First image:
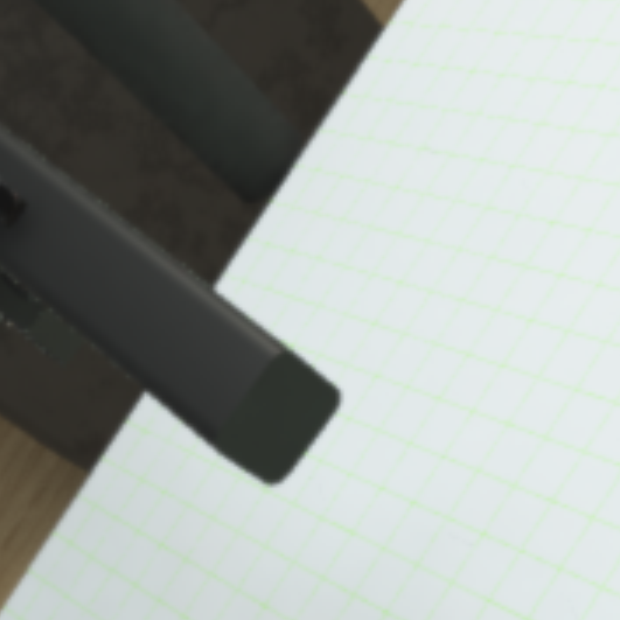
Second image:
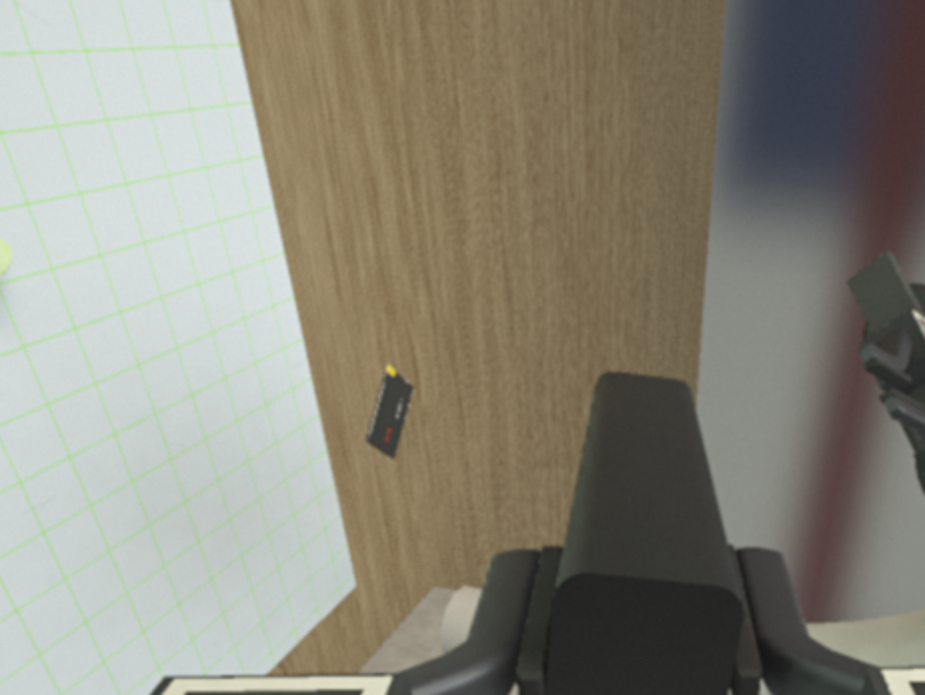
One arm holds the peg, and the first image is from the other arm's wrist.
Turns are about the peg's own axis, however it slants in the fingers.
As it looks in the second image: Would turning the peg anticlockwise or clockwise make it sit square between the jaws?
Anticlockwise
